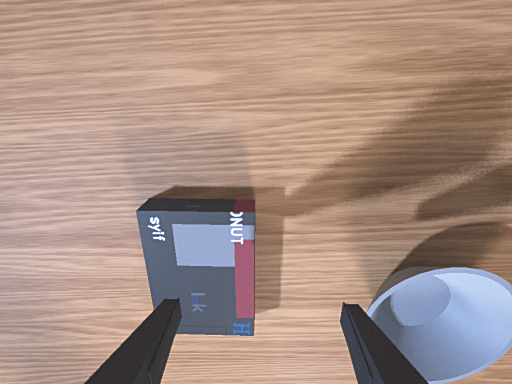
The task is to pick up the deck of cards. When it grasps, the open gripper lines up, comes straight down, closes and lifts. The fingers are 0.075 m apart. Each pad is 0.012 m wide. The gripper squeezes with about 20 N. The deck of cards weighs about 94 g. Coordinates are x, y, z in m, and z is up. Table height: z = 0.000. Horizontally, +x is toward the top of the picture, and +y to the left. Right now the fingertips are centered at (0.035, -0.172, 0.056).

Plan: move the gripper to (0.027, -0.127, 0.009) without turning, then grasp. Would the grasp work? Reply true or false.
false
